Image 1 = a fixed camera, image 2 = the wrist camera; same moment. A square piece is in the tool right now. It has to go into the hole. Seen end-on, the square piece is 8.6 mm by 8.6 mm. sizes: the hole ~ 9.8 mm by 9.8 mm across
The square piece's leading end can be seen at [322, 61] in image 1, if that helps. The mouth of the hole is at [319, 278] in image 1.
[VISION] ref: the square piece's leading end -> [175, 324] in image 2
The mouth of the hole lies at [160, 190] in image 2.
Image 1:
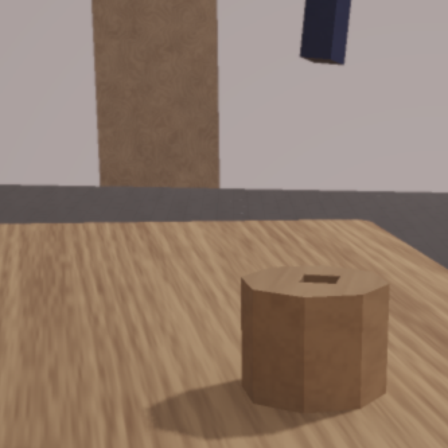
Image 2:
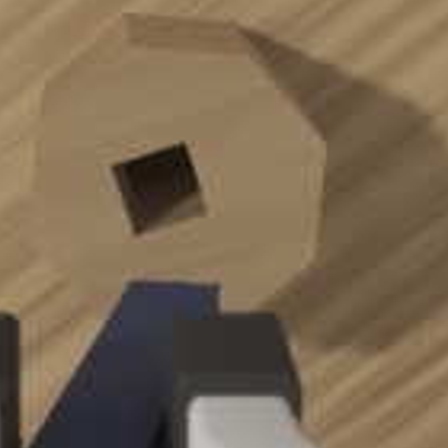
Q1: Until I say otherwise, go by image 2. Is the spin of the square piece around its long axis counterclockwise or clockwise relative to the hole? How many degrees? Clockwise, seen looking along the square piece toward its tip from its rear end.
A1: Clockwise, 18°
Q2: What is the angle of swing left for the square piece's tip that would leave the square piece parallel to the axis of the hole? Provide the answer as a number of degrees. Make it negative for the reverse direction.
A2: 10
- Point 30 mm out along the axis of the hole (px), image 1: [320, 164]
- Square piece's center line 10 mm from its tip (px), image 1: [326, 20]
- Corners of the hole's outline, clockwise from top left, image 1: [303, 274], [339, 275], [335, 283], [298, 281]
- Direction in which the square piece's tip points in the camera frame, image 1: [-0.12, 0.98, 0.13]
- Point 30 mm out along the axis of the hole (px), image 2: [170, 252]
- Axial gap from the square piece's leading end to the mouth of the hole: 56 mm
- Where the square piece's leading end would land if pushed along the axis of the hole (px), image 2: [156, 192]
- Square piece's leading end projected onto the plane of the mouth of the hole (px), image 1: [319, 278]
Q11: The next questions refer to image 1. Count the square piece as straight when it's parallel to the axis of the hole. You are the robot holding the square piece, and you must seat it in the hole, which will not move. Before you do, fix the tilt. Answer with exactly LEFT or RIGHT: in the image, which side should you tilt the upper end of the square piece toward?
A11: LEFT
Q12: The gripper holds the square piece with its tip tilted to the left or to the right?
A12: The tip is tilted to the left.
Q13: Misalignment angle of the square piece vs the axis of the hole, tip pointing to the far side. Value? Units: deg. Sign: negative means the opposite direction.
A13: -9
